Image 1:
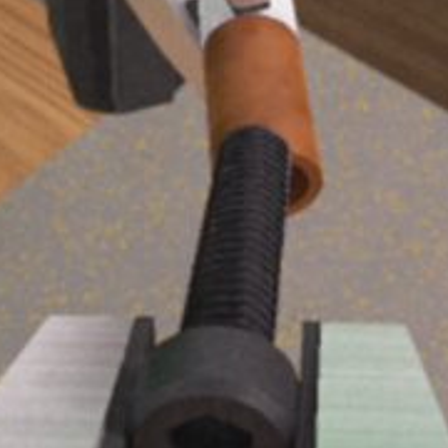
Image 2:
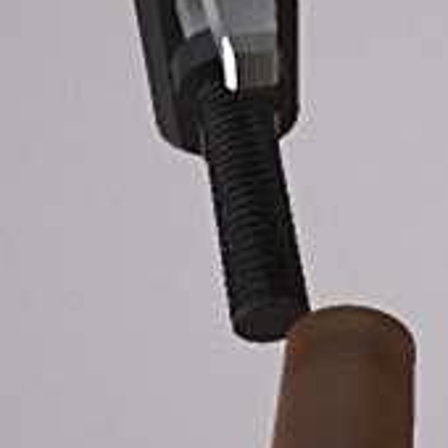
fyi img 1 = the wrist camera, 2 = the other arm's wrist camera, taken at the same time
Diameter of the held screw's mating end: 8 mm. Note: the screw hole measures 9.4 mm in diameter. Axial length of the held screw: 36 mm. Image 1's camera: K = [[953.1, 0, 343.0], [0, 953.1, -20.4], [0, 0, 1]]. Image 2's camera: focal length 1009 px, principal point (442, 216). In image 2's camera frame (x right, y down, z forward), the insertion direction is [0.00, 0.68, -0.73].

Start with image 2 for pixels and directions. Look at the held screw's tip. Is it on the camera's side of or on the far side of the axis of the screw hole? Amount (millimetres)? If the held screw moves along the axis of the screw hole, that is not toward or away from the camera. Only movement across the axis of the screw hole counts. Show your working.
Image 2: tip at (272, 323), screw hole at (351, 347)
Image 1: tip at (254, 153), screw hole at (268, 187)
Let g be the gap along the axis, d the offset away from image 2's camera, and s the offset to the right in image 2
s ≈ -7.8 mm
In image 2 it looks 1.8 mm out along the axis: 0.77 g - 0.63 d - 0.03 s = 1.8
In image 1 it looks -1.0 mm across the axis (right is positive): 1.0 d = -1.0
Solving: g = 1.2 mm, d = -1.0 mm
Final answer: Camera's side, 1.0 mm

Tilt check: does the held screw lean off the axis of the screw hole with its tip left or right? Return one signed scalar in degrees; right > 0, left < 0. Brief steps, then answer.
Tip at (272, 323)
20 mm back along its center line: (245, 164)
If it were straight, that would be at (294, 185)
The difference has a component of 49.6 px left
At about 9.31 px/mm, that's 49.6 / 9.31 = 5.3 mm
Its back end leans asin(5.3 / 20) = 15° that way, so its tip points right
Final answer: 15

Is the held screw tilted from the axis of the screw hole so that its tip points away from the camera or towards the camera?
Away

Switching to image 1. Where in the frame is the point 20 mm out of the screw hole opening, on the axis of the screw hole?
(288, 354)

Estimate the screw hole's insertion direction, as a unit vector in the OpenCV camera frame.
[-0.16, -0.64, 0.75]

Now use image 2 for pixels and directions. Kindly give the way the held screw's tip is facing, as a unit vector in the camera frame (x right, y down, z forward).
[0.24, 0.79, -0.56]

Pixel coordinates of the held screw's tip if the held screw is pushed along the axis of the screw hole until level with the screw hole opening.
(270, 333)

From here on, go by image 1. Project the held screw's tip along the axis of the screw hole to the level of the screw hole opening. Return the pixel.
(253, 144)
